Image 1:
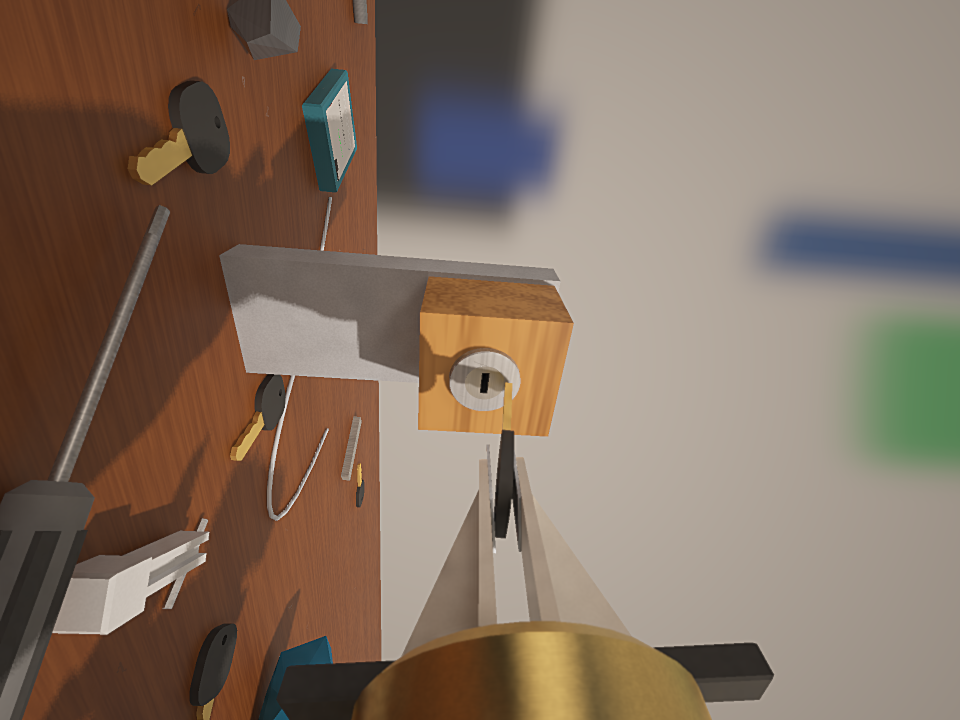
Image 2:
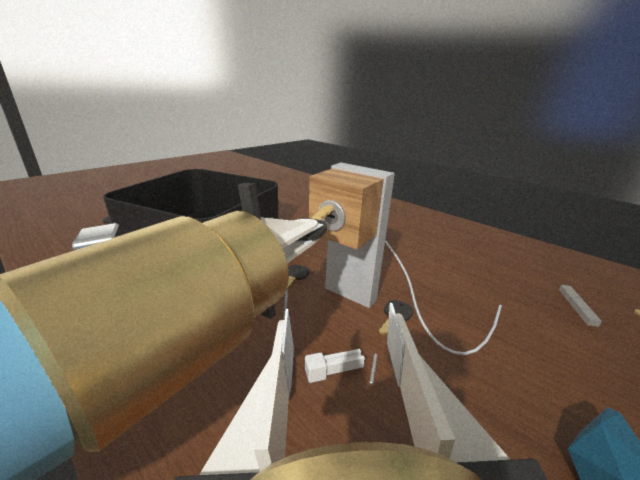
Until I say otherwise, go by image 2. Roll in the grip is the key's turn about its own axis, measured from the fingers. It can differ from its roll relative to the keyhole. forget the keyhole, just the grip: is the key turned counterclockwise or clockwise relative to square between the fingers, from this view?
clockwise
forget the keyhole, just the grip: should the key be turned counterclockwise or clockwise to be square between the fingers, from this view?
counterclockwise
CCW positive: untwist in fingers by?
+5°
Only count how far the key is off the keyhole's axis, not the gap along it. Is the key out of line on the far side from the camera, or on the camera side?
On the camera side, 5.0 mm.
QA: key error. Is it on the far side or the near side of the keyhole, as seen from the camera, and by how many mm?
Near side, 5.0 mm
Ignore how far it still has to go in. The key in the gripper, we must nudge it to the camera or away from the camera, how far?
Away from the camera, 5.0 mm.
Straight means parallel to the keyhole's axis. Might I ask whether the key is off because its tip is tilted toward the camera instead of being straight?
No
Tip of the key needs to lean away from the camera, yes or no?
No
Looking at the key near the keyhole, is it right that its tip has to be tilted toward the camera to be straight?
Yes
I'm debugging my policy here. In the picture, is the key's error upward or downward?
Upward
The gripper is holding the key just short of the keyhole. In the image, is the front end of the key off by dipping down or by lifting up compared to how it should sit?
up
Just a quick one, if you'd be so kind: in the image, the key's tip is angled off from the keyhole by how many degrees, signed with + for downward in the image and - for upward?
-10°
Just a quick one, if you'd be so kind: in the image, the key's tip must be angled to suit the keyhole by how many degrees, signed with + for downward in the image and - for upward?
+10°
